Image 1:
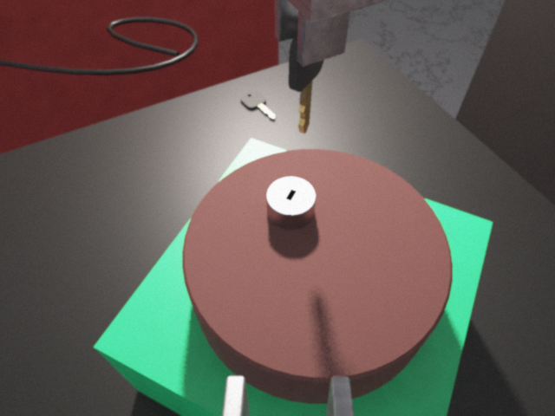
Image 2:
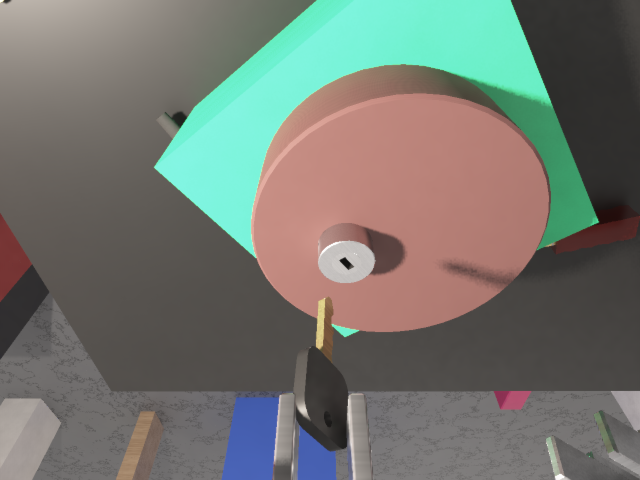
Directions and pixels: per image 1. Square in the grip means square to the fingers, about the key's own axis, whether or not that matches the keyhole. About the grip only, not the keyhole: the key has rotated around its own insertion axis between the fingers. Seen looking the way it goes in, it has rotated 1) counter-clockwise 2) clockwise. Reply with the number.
1

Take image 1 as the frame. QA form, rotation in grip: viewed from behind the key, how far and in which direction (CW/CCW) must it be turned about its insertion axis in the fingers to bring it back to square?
31.2° CW

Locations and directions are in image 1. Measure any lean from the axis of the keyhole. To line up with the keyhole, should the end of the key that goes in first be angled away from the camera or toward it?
away

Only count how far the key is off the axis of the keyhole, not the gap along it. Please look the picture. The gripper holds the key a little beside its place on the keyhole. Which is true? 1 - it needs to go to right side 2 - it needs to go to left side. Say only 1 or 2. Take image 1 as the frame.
2

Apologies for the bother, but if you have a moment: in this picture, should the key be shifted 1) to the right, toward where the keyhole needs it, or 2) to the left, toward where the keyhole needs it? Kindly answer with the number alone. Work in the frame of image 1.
2

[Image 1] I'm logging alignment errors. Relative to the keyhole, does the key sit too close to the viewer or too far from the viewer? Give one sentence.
It sits too far from the viewer.

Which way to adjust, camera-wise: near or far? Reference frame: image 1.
Near.

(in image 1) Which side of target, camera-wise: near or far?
Far.
